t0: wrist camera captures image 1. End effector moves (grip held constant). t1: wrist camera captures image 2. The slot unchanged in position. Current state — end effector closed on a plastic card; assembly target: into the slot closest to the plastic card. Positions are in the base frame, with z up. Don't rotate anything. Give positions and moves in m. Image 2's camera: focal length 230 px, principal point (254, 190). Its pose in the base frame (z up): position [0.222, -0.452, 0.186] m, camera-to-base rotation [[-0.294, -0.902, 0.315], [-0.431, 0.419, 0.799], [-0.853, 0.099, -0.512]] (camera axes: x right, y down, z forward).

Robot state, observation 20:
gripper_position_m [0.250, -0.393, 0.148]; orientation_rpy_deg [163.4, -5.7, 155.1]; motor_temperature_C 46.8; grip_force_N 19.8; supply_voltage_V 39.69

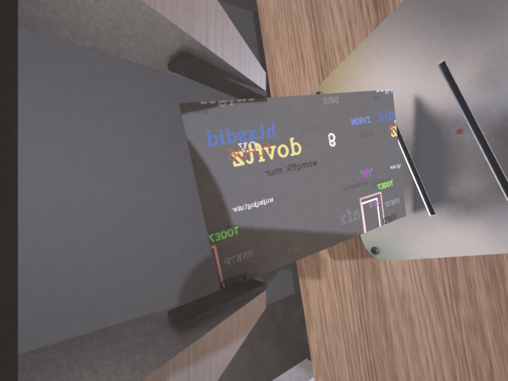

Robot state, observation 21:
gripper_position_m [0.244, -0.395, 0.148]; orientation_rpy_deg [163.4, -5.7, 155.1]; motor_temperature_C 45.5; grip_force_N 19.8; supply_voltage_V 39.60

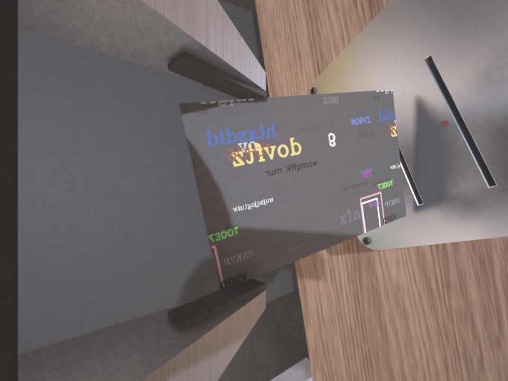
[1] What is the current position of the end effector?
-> [0.244, -0.395, 0.148]
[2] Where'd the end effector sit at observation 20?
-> [0.250, -0.393, 0.148]
